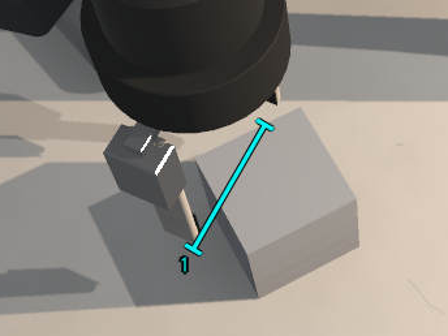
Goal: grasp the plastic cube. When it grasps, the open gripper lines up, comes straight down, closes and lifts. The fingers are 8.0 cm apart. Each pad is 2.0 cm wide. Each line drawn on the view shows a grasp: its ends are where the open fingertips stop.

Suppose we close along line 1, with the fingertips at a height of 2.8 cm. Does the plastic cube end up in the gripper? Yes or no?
No
